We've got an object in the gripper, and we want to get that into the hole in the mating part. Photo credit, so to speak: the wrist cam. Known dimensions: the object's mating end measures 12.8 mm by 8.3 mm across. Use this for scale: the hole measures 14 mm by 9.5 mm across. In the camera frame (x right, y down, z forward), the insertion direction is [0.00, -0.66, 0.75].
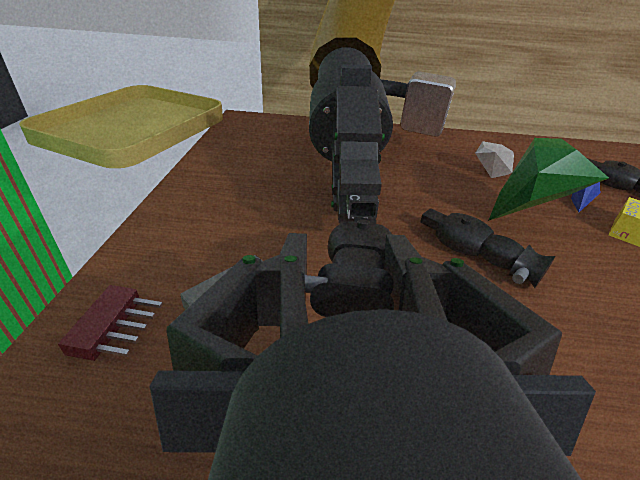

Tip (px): (364, 224)
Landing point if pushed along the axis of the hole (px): (362, 210)
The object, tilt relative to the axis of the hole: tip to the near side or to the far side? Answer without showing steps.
Far side
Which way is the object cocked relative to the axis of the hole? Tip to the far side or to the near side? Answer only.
Far side
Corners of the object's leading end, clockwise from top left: (354, 217), (376, 219), (374, 232), (353, 229)
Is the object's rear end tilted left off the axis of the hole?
Yes
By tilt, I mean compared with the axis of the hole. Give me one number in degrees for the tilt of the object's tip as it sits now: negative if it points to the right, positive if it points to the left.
-5.7°
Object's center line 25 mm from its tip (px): (362, 240)
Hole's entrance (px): (363, 210)
